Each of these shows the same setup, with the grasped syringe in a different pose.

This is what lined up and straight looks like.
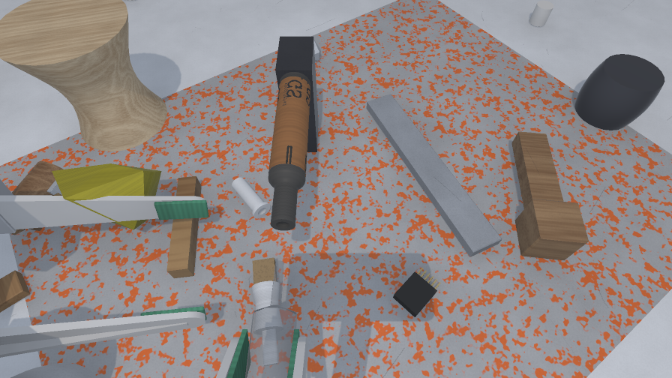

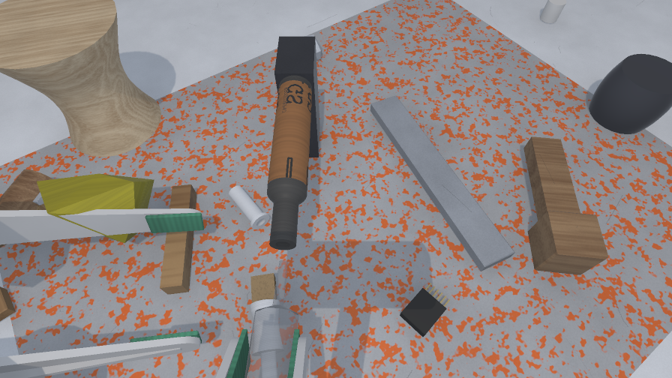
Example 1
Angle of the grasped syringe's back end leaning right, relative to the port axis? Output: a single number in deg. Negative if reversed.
-2

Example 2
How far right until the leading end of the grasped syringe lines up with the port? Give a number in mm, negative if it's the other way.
-0.9
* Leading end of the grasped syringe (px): (283, 261)
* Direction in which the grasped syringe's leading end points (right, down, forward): [0.04, -0.84, 0.54]
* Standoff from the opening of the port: 5.1 mm
